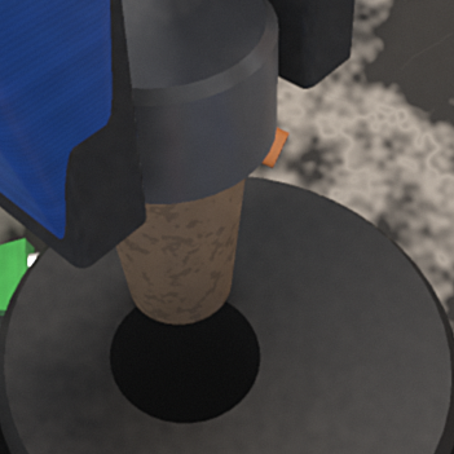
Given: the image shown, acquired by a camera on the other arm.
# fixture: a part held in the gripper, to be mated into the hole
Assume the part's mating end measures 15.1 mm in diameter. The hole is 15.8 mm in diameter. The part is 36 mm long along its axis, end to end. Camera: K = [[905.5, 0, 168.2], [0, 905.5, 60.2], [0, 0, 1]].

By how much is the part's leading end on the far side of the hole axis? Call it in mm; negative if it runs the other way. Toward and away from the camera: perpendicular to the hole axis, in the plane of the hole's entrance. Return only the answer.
9

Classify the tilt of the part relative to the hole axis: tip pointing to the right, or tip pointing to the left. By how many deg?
right, 2 deg

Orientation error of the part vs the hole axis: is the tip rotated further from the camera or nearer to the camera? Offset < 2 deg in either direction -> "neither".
neither

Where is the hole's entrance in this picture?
(184, 352)

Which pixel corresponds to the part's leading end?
(180, 280)

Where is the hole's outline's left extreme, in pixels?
(109, 354)

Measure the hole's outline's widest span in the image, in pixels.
150 px

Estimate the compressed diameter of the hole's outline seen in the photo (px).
132 px

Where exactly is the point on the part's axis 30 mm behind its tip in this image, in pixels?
(162, 73)

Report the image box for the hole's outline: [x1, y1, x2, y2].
[109, 290, 260, 423]

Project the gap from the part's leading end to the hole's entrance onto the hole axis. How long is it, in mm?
0 mm

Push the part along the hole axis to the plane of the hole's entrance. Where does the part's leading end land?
(180, 283)

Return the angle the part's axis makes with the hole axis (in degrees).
2 deg
